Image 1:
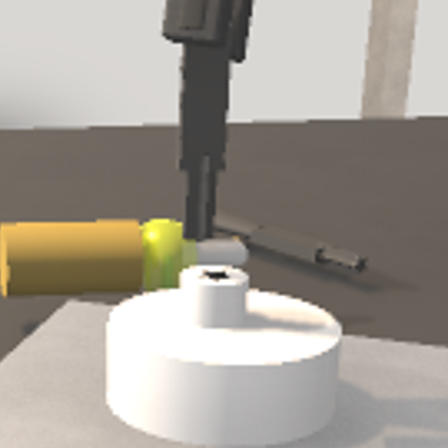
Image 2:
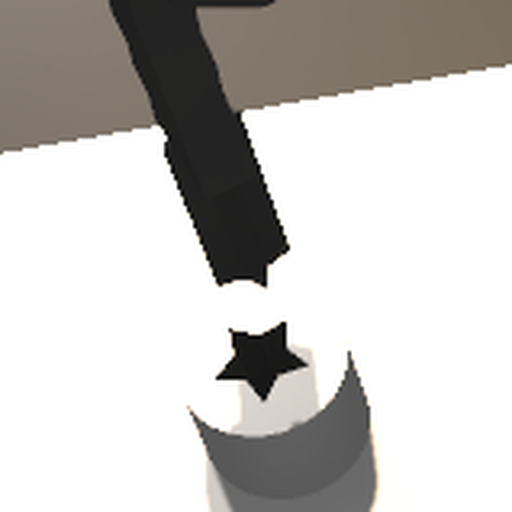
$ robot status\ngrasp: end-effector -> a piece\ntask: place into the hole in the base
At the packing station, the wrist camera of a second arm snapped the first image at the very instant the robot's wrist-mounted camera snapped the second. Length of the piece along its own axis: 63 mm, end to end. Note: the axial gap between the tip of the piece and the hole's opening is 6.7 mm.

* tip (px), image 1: (196, 238)
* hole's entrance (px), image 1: (214, 275)
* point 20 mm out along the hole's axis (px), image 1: (220, 174)
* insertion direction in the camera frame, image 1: [-0.05, 0.91, 0.40]
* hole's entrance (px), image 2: (260, 358)
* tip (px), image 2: (248, 259)
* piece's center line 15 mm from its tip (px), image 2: (201, 138)
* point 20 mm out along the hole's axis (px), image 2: (197, 201)
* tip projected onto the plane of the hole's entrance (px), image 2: (268, 310)
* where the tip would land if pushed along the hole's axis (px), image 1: (195, 271)
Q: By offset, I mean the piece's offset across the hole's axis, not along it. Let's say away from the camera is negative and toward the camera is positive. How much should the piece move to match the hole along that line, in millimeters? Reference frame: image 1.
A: +1.9 mm
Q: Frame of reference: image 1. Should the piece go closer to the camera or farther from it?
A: Closer
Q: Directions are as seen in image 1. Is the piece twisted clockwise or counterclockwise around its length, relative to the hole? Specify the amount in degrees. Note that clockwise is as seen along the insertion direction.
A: counterclockwise, 22°
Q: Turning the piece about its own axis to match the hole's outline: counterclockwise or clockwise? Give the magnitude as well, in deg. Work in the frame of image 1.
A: clockwise, 22°
